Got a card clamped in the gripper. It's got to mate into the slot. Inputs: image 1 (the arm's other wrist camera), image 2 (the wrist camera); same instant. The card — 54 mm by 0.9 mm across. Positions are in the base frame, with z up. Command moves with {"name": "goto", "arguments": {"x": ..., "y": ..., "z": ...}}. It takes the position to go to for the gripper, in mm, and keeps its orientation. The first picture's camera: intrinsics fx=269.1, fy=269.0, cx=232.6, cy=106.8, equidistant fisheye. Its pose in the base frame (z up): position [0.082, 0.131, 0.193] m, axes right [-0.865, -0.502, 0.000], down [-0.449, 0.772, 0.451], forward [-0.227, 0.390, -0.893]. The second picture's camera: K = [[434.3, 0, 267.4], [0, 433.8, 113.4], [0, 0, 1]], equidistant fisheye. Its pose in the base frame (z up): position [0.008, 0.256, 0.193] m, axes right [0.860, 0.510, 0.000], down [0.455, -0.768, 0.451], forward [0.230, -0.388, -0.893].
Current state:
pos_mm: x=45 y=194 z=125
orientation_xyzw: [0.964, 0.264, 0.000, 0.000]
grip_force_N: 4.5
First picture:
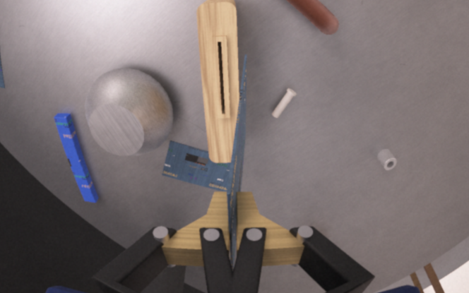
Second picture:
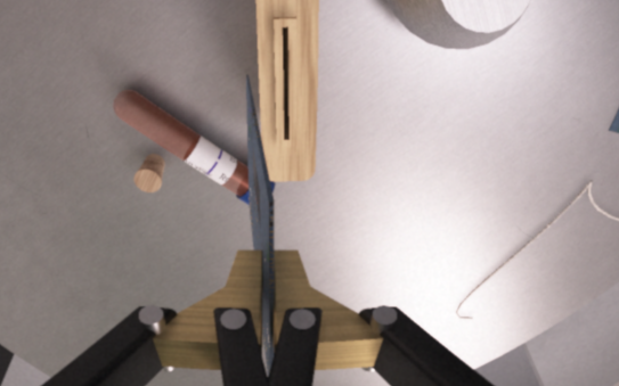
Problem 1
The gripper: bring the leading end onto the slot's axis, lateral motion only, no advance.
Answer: {"name": "goto", "arguments": {"x": 56, "y": 206, "z": 125}}
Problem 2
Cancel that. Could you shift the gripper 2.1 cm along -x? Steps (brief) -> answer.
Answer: Now at x=45 y=194 z=125
Move by x=-21 y=0 z=0
x: 45 - 21 = 24
y: 194 + 0 = 194
z: 125 + 0 = 125
Final answer: {"name": "goto", "arguments": {"x": 24, "y": 194, "z": 125}}
